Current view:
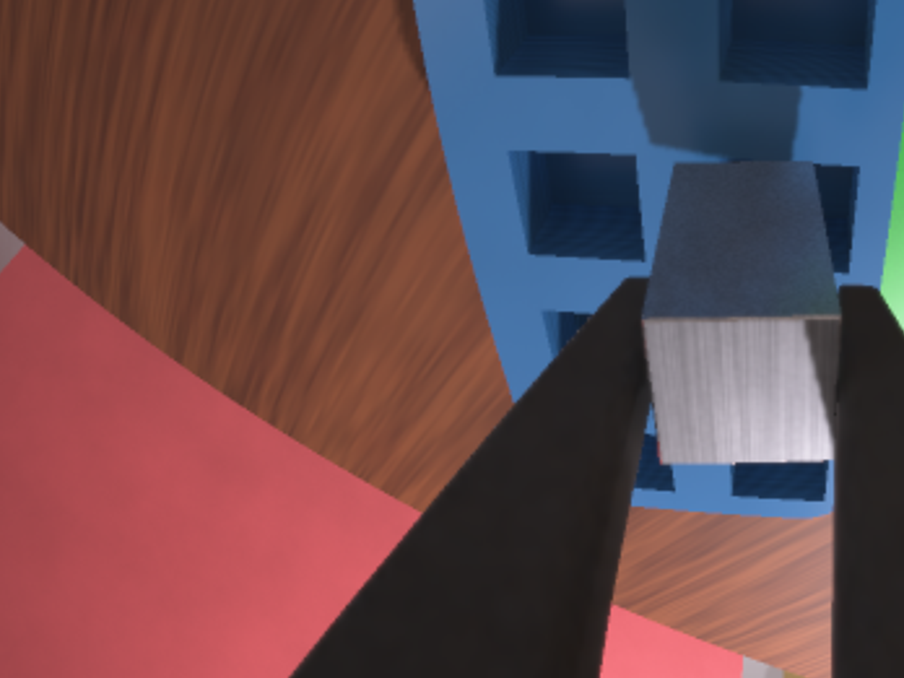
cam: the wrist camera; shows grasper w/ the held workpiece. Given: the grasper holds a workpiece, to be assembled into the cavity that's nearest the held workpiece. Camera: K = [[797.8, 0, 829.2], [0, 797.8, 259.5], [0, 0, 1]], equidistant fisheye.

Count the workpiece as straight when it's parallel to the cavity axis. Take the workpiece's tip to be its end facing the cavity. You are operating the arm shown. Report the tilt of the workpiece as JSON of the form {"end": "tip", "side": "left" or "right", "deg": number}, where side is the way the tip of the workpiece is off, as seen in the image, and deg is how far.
{"end": "tip", "side": "left", "deg": 4}

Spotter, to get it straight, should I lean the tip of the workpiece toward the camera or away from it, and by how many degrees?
Toward the camera, 10°

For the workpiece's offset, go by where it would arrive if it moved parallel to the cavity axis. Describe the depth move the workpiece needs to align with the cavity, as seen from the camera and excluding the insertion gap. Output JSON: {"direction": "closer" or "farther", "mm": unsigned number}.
{"direction": "farther", "mm": 3}

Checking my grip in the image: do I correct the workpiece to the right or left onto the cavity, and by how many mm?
Right, 6 mm

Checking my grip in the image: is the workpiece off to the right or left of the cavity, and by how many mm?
Left, 6 mm
